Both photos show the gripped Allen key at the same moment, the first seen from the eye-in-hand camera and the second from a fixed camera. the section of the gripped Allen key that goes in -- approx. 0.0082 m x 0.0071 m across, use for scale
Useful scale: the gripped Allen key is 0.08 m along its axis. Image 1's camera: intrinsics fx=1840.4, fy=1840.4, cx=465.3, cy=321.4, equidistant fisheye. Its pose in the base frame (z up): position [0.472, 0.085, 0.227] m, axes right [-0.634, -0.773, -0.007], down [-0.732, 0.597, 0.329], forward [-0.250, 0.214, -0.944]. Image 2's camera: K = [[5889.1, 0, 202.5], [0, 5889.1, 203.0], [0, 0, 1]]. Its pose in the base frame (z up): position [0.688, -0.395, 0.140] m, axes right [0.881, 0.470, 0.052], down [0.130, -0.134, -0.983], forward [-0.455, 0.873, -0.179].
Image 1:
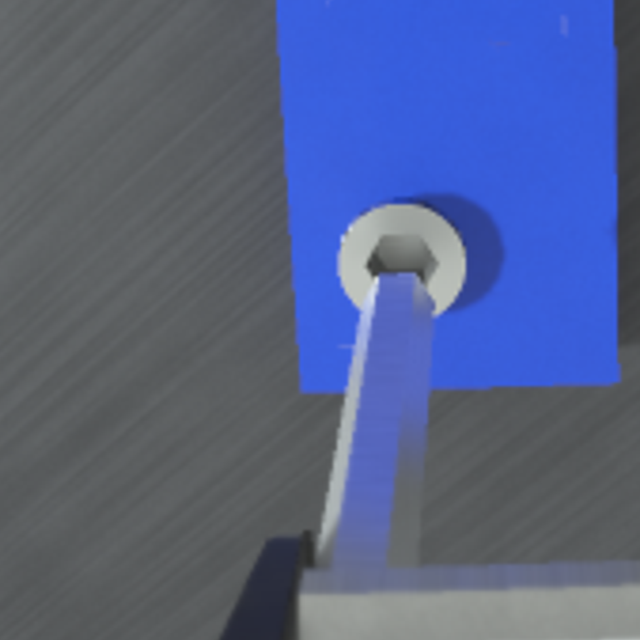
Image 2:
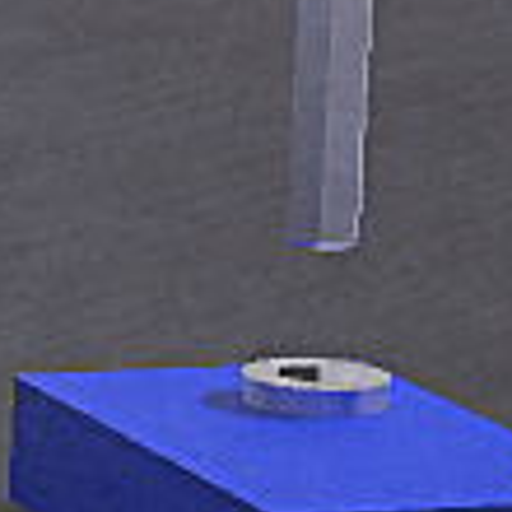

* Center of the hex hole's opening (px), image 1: [401, 264]
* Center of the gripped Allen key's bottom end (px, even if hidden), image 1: [398, 302]
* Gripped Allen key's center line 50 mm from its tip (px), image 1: [376, 482]
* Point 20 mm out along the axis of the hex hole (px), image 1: [394, 319]
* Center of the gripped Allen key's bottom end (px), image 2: [321, 242]
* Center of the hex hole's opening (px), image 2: [316, 373]
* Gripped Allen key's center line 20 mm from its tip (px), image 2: [332, 48]
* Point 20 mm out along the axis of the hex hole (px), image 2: [327, 181]
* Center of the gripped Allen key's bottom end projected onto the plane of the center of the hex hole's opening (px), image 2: [314, 373]
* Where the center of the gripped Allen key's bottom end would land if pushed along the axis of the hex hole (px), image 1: [403, 266]
